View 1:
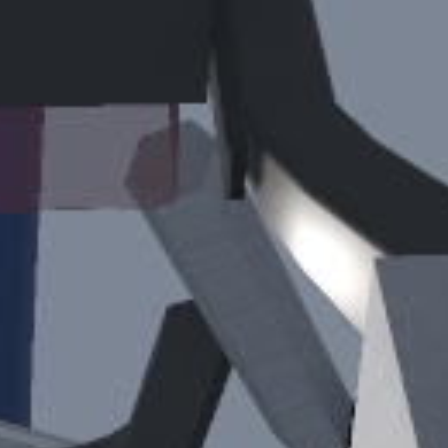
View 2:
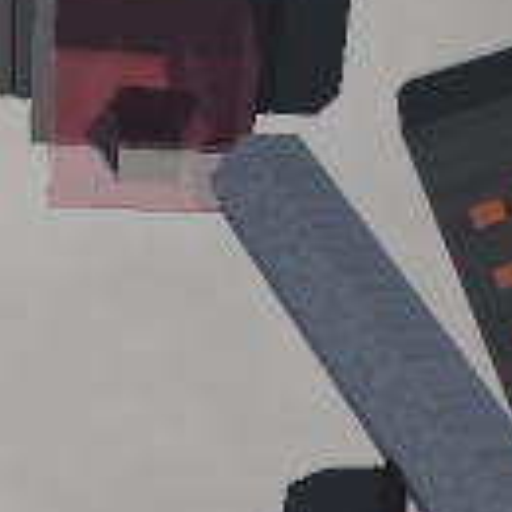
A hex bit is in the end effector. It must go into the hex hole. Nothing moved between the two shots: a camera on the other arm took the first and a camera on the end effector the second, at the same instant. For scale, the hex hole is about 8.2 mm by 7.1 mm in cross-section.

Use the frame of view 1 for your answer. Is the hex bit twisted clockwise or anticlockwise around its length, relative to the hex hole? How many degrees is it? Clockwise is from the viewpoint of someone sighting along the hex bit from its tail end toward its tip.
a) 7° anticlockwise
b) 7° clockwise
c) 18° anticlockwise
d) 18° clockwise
b

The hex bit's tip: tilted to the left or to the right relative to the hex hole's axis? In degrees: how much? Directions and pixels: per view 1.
left, 19°

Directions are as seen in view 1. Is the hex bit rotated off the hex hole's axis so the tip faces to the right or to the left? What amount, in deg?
left, 19°

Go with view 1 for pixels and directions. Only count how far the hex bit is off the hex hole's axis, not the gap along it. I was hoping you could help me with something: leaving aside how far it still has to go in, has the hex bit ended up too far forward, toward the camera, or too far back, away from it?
back

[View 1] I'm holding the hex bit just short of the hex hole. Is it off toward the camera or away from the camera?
It's off away from the camera.

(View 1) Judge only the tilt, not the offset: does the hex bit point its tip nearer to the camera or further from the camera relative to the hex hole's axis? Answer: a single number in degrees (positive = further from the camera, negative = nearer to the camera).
-6

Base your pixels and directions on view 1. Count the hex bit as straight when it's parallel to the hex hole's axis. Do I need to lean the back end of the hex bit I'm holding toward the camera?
Yes.
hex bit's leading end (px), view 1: (172, 161)
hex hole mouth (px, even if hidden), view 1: (76, 142)
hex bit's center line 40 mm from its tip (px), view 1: (309, 411)
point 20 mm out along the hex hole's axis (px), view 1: (80, 319)
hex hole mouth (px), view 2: (152, 137)
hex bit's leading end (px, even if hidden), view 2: (257, 171)
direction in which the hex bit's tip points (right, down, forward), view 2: [-0.53, -0.60, 0.60]
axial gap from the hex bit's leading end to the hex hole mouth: 2.8 mm
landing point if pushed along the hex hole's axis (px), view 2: (254, 150)
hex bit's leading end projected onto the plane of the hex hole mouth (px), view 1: (173, 134)
